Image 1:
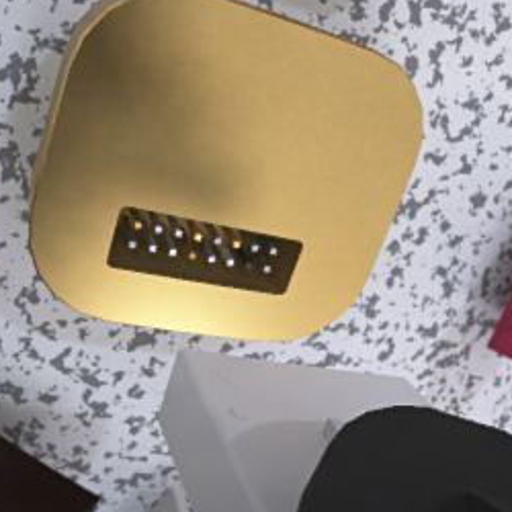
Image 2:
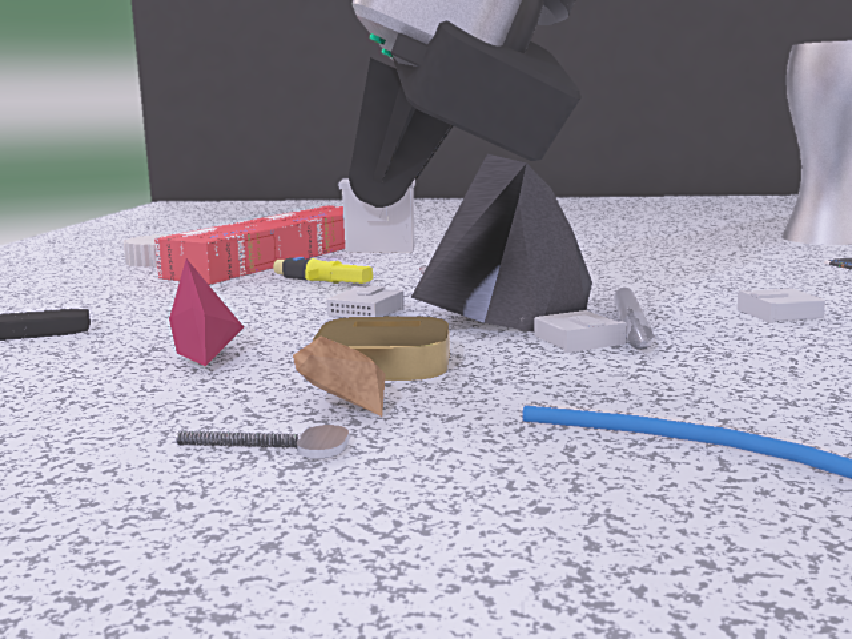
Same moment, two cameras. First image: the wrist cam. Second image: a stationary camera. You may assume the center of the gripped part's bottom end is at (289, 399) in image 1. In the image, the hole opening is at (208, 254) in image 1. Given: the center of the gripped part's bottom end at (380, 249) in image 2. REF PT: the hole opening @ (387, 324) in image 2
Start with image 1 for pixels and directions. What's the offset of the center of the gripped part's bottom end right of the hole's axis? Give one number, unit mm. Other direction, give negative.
0.2

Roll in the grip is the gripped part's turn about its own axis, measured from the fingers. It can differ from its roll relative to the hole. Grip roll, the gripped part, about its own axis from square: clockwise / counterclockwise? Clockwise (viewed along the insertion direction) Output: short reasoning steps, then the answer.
Across its leading end, its midline runs from (276, 433) to (303, 363)
Square in the fingers, that would run from (277, 434) to (302, 363)
So it's rolled about 2° clockwise
Answer: Clockwise

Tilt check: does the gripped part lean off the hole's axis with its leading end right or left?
Left

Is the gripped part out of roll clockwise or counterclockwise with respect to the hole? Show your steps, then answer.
Across its leading end, its midline runs from (276, 433) to (303, 363)
Matched to the hole, that would run from (277, 434) to (302, 363)
So it's rolled about 2° clockwise
Answer: Clockwise

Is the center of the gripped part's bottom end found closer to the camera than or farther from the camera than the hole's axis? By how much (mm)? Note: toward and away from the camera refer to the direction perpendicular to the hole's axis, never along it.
Farther, 2.0 mm
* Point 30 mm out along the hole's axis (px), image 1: (296, 416)
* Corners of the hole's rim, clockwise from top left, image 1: (121, 204), (305, 241), (284, 296), (104, 266)
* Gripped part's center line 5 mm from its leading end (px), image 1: (311, 431)
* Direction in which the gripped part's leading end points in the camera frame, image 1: [-0.44, -0.30, 0.85]
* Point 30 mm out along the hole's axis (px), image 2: (384, 238)
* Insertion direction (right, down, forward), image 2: [0.02, 0.97, 0.25]
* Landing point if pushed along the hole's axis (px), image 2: (383, 323)
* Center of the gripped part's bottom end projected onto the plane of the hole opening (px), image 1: (216, 266)
